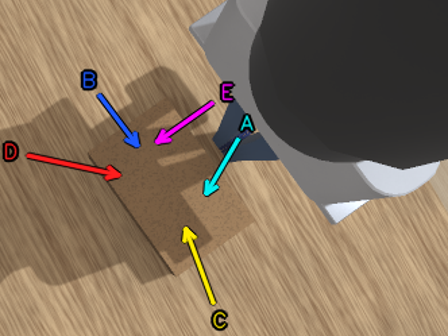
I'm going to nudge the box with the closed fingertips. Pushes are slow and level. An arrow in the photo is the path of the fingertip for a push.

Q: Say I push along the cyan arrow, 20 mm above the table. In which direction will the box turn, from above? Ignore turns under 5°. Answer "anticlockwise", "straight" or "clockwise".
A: clockwise
